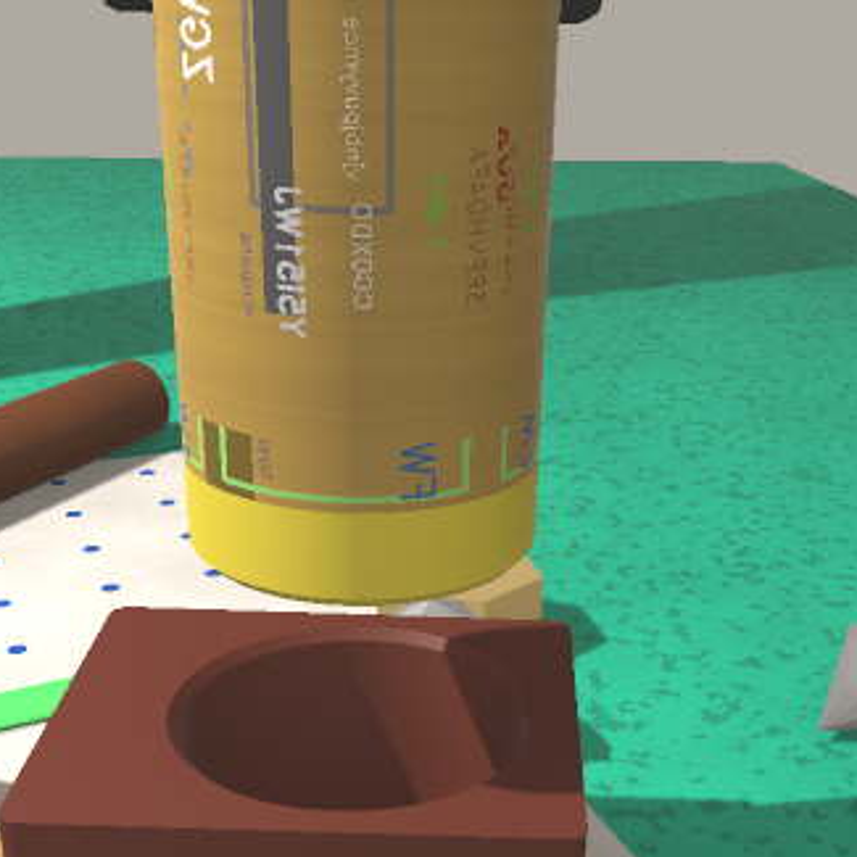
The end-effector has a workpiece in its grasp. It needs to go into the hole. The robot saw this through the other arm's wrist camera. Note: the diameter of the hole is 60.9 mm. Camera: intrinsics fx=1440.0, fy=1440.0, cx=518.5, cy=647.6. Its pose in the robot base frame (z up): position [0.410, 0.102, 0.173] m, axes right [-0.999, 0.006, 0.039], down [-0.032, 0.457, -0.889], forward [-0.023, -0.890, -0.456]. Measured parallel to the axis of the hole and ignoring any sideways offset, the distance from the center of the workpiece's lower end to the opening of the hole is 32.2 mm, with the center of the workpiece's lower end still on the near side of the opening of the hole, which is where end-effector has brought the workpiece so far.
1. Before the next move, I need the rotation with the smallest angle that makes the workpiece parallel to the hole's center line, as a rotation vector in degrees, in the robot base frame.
[0, 0, 0]
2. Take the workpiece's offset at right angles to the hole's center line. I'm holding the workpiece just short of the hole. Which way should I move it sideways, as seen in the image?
Left.
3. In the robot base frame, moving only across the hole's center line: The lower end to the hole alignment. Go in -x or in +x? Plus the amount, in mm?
2 mm +x
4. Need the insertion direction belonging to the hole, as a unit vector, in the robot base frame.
[0.00, 0.00, -1.00]
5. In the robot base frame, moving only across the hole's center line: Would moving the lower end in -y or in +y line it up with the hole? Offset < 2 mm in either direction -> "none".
none
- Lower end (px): [364, 538]
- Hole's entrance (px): [355, 708]
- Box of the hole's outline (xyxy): [178, 631, 526, 803]
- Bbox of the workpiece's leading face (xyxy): [203, 483, 520, 606]
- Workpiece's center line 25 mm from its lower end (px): [362, 392]
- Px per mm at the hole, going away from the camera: 2.8
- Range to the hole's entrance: 25.6 cm
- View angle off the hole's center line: 60°
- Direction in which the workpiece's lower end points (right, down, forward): [-0.04, 0.89, 0.45]
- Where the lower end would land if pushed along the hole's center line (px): [366, 707]
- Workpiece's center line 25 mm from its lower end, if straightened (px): [362, 393]
